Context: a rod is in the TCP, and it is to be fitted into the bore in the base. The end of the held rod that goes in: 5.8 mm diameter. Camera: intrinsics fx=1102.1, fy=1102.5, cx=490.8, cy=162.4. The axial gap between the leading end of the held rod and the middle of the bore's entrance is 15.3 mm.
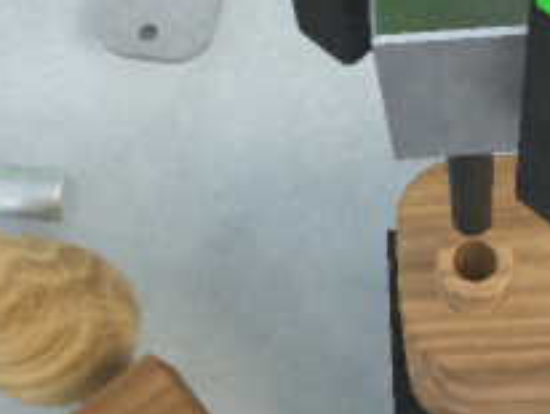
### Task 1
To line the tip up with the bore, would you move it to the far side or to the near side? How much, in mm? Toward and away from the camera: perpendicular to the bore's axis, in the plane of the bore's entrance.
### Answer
Far side, 0.6 mm
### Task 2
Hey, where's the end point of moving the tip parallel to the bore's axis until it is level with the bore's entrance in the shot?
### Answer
(471, 263)
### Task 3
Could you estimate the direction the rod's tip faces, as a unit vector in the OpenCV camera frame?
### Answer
[0.00, 0.38, 0.93]
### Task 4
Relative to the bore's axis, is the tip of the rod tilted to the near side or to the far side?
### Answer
Far side
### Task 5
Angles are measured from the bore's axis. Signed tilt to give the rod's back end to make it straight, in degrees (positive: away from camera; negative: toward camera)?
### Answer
+8°
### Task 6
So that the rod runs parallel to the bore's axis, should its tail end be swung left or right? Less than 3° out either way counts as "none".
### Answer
none
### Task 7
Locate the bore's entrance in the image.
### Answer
(475, 259)
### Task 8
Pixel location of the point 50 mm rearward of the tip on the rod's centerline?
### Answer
(466, 49)
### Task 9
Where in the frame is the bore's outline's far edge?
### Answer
(475, 239)
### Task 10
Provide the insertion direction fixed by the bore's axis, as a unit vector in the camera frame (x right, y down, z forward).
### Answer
[-0.02, 0.50, 0.87]
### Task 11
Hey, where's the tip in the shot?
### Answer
(472, 217)
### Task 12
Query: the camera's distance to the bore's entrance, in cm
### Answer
17.0 cm
